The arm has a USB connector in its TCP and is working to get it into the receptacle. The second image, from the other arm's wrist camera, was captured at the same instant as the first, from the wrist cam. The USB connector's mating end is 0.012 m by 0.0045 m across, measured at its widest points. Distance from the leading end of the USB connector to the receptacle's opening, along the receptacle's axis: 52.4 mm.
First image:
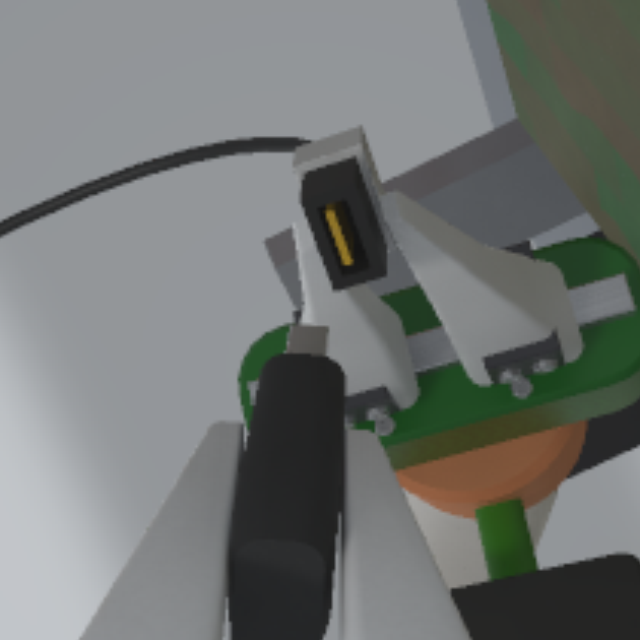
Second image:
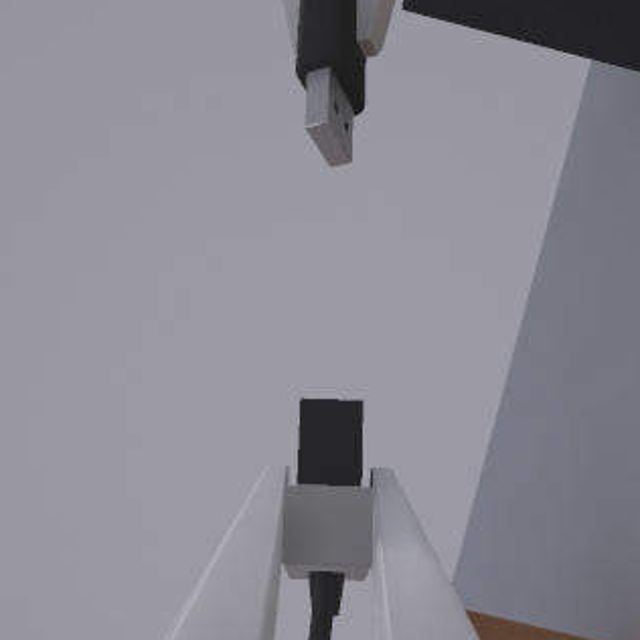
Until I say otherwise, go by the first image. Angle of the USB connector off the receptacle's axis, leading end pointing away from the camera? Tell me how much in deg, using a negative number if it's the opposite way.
2
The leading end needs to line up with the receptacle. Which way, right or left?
right
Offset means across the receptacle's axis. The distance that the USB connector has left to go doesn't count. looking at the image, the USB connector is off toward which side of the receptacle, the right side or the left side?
the left side
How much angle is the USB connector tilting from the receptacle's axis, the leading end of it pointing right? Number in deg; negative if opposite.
1
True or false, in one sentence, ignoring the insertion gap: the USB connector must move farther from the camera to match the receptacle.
True, it must move farther from the camera.
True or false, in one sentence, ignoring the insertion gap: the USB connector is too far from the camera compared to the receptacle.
False, it is not too far from the camera.
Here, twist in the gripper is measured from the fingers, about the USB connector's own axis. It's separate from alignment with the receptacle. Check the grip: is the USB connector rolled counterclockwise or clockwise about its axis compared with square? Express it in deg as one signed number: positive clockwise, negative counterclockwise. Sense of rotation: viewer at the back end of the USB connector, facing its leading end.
0
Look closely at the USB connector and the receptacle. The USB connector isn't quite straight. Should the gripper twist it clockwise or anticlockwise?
anticlockwise
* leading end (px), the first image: (306, 370)
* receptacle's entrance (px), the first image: (344, 238)
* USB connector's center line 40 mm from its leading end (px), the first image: (281, 571)
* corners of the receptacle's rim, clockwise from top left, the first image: (316, 208), (346, 198), (371, 268), (342, 277)
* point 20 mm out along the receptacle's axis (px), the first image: (341, 290)
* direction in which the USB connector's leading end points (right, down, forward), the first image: [0.06, -0.44, 0.90]
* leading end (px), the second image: (328, 146)
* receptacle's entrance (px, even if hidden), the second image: (331, 416)
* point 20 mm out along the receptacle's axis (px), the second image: (334, 298)
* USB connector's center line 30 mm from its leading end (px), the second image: (334, 15)
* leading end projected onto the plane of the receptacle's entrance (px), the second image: (319, 425)
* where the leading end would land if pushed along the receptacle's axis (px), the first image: (321, 212)
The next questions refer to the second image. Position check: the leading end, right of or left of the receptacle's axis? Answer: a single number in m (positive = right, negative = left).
-0.0019
